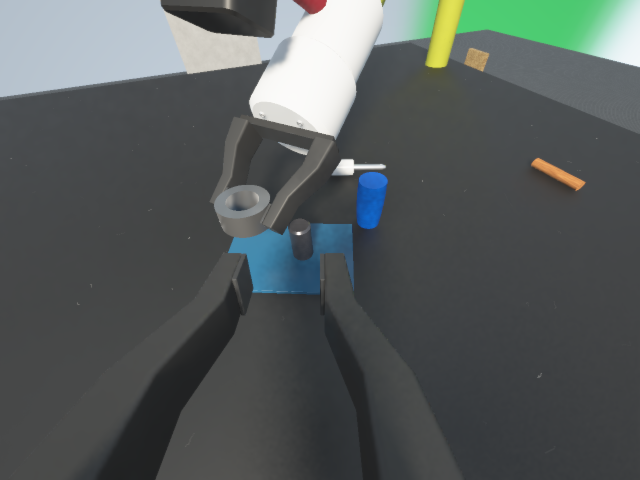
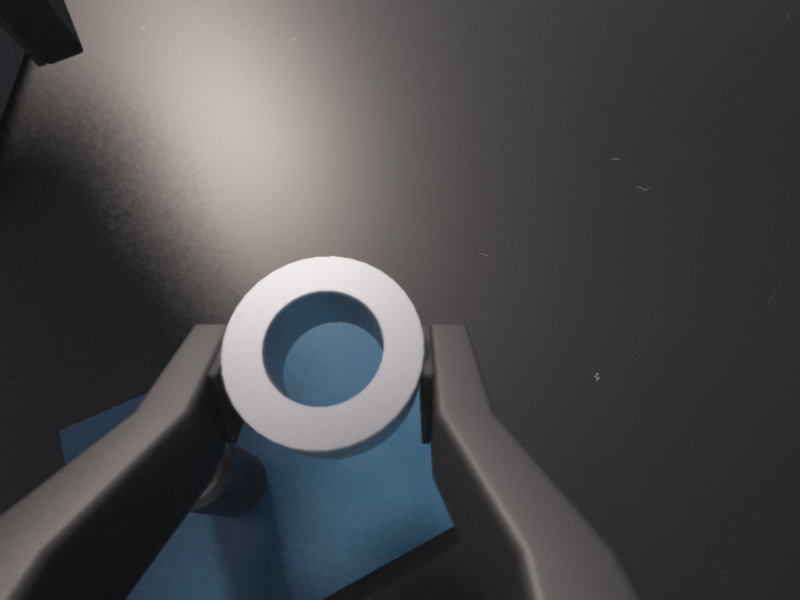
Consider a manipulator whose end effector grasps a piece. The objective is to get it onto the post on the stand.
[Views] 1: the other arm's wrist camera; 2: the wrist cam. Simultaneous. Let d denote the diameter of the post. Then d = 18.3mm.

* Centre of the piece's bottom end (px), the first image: [248, 220]
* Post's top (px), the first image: [299, 225]
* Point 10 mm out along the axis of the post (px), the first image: [297, 215]
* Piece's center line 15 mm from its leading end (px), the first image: [243, 204]
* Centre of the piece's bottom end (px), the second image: [334, 370]
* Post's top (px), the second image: [189, 467]
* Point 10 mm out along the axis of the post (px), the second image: [171, 461]
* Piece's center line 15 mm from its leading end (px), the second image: [325, 351]
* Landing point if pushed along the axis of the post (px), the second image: [338, 381]
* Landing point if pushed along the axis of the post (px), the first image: [250, 227]
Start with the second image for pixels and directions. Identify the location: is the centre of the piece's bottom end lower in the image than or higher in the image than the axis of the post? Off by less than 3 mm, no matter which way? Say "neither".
Higher
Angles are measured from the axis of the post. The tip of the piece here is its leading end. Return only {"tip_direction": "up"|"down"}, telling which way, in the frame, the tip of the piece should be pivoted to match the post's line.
{"tip_direction": "down"}
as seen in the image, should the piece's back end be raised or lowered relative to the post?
it should be raised.
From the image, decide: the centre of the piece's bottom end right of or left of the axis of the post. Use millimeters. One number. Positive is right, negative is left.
+32.8
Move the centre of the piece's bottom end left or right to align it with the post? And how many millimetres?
Left, 32.8 mm
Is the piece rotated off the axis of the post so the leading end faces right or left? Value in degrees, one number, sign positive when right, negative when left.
+1
